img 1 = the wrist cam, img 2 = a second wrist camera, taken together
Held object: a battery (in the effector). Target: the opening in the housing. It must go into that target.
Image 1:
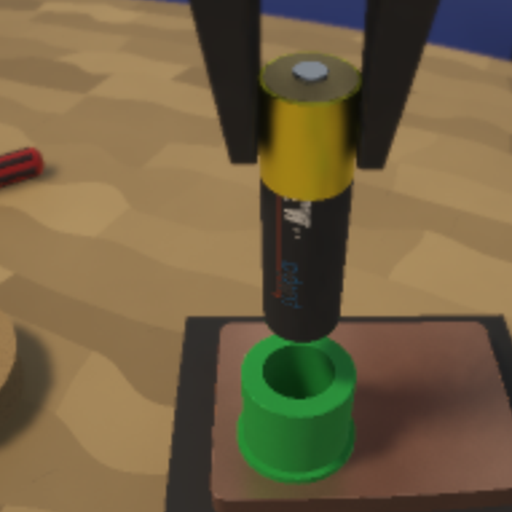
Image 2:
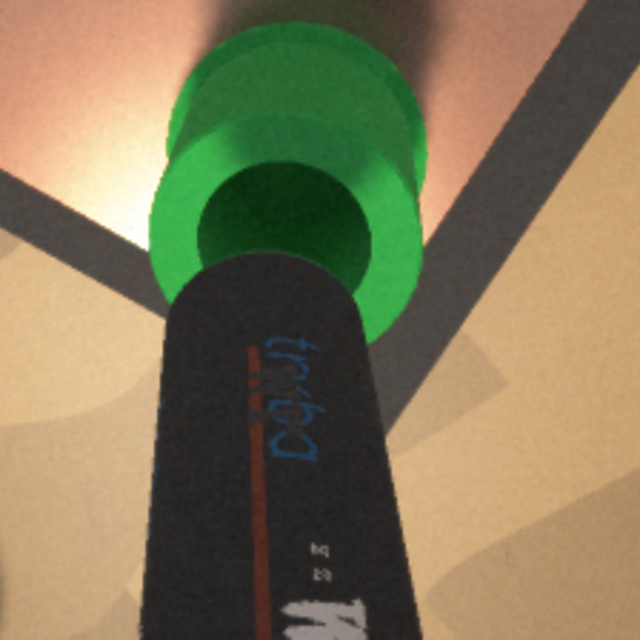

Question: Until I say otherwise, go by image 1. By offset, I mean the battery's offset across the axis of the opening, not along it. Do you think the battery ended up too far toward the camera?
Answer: No
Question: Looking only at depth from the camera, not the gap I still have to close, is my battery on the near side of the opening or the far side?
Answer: It's on the far side.
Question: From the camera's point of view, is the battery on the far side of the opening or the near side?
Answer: The far side
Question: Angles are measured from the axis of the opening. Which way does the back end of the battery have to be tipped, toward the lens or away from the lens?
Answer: Away from the lens
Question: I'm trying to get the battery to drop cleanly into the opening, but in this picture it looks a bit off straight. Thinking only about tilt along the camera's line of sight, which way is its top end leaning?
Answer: Toward the camera
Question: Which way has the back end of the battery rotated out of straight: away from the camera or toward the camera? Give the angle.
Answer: Toward the camera, 8°
